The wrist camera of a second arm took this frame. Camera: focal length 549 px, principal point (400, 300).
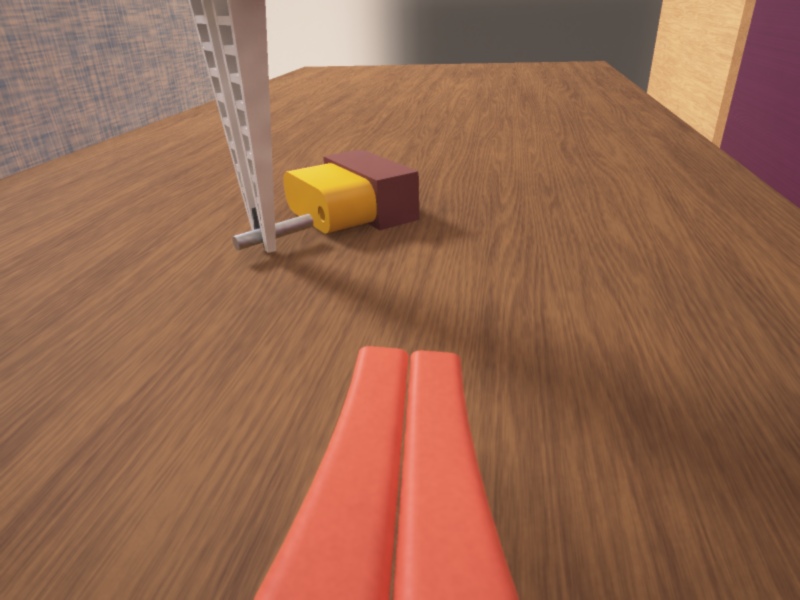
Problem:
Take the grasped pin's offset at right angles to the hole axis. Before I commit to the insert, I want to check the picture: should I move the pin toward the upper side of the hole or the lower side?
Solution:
Move it toward the upper side in the picture.
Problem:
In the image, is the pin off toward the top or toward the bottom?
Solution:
Bottom
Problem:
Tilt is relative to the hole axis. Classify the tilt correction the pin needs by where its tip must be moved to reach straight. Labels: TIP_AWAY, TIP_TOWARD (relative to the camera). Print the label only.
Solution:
TIP_TOWARD
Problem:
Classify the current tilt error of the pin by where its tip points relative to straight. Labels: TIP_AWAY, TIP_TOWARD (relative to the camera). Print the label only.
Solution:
TIP_AWAY
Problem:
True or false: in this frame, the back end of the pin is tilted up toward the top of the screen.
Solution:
False
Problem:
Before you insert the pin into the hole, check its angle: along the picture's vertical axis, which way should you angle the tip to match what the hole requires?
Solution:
Down
